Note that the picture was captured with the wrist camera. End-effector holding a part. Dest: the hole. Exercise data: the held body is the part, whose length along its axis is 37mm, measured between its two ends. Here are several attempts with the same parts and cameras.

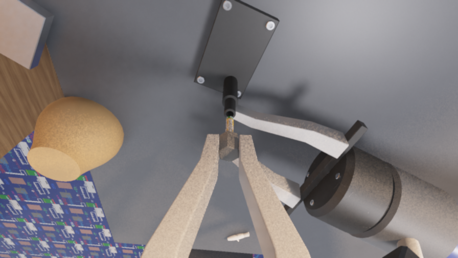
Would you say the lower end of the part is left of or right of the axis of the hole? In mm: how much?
0 mm
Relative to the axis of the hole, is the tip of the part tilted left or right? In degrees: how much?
0°
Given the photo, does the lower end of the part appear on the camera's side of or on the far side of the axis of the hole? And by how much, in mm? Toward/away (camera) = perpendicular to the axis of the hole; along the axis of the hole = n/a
0 mm
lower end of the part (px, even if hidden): (229, 118)
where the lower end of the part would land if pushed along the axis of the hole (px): (229, 114)

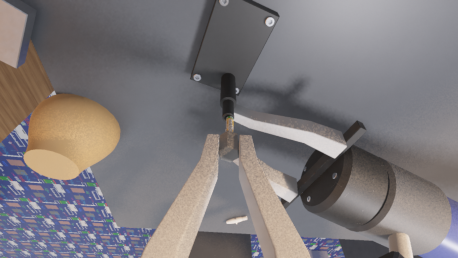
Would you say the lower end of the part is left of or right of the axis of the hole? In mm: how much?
1 mm right
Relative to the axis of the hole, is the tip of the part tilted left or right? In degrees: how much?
1° right
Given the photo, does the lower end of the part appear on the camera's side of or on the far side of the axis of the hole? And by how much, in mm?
1 mm to the camera's side
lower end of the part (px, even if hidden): (229, 118)
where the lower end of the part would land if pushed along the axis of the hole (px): (229, 117)

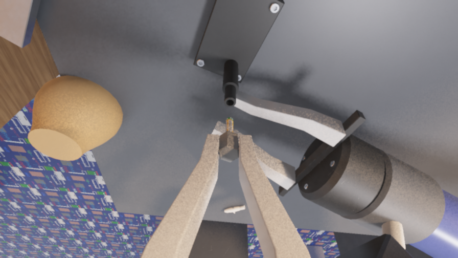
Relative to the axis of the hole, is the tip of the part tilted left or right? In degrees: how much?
0°
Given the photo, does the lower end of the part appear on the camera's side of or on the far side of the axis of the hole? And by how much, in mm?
6 mm to the far side
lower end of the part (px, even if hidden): (229, 119)
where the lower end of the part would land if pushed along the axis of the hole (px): (230, 109)

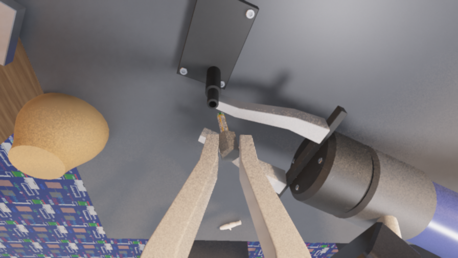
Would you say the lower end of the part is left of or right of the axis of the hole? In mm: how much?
5 mm right
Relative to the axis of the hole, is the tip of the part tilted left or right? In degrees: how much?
9° left
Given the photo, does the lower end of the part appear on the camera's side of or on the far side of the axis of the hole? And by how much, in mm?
1 mm to the far side
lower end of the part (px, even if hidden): (220, 114)
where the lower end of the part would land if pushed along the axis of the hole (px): (220, 105)

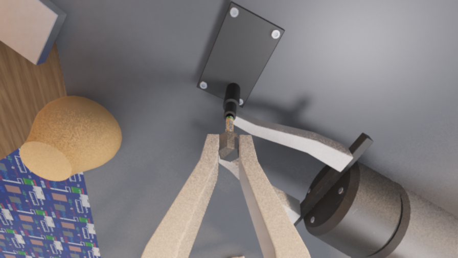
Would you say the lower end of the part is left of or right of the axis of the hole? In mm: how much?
0 mm
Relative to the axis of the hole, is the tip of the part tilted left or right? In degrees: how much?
3° left
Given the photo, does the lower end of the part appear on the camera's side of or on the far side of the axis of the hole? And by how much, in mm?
1 mm to the far side
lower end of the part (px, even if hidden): (229, 118)
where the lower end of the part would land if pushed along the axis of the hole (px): (229, 118)

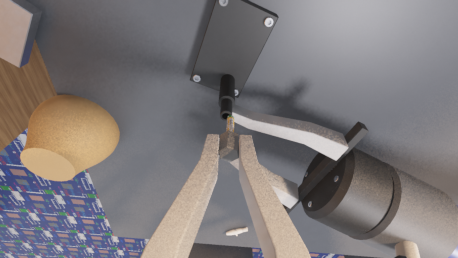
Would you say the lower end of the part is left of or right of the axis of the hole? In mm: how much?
3 mm right
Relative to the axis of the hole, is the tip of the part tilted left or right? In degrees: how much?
1° right
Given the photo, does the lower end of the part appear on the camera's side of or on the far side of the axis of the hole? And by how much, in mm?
1 mm to the far side
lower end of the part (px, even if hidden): (230, 117)
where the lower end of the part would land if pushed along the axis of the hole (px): (230, 117)
